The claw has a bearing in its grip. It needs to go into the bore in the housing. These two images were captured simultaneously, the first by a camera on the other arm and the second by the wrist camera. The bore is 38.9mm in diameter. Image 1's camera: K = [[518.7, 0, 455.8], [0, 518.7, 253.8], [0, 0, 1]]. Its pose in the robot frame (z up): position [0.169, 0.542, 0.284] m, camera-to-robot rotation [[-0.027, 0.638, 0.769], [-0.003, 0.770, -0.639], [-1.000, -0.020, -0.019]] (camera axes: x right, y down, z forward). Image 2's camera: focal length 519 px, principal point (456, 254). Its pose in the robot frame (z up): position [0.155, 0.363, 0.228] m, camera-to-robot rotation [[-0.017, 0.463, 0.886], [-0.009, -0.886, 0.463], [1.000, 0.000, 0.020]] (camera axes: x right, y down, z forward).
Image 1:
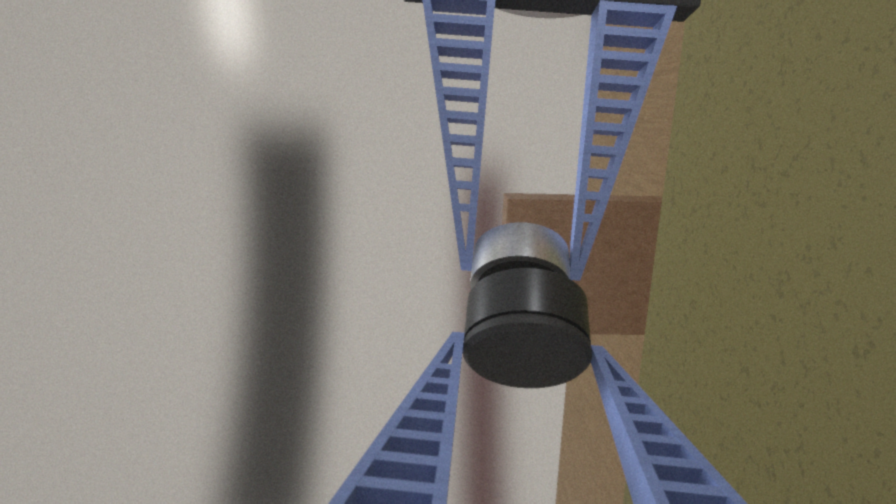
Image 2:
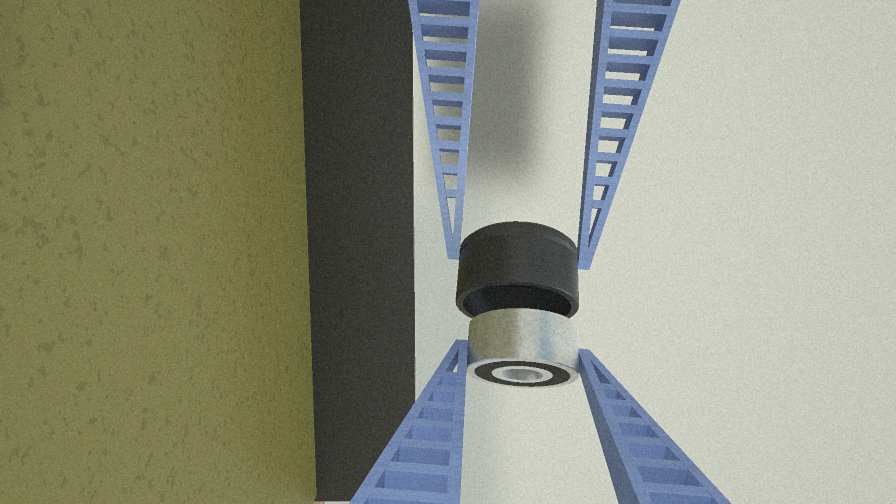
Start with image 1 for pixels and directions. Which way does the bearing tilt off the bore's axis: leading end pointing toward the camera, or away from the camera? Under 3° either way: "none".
none
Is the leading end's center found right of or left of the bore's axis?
left
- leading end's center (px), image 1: (519, 287)
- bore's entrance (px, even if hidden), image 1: (526, 304)
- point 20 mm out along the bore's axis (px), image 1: (526, 262)
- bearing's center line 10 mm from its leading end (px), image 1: (520, 267)
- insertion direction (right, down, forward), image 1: [-0.09, 0.76, -0.64]
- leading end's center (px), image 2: (522, 328)
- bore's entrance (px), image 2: (516, 307)
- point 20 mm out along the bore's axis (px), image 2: (514, 361)
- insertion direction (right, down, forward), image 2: [0.08, -0.88, 0.46]
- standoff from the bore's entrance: 7.8 mm
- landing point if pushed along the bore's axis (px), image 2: (523, 308)
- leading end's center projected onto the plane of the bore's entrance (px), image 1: (519, 304)
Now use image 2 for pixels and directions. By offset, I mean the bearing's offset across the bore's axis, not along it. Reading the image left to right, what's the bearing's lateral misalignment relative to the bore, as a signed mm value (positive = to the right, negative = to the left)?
+2.5 mm
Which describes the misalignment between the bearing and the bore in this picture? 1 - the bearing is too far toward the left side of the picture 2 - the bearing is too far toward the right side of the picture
2
